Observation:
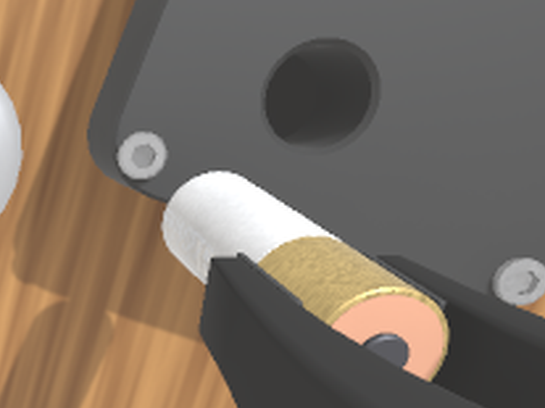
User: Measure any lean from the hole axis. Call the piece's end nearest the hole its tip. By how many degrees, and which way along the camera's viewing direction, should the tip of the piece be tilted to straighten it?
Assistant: 8° away from the camera
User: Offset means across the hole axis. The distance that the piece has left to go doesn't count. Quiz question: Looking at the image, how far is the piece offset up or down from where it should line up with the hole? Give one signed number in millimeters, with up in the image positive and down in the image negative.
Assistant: -19.8 mm
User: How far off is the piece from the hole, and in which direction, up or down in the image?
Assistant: 19.8 mm down
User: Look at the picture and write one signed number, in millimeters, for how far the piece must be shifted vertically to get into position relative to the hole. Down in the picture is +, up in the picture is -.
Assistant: -19.8 mm
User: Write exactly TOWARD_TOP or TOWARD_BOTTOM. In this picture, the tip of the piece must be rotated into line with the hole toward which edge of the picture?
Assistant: TOWARD_BOTTOM
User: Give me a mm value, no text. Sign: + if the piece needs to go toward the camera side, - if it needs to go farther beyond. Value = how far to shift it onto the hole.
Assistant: -11.4
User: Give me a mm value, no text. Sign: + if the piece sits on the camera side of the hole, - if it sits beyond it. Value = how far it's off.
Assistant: 11.4
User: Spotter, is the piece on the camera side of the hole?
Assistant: Yes
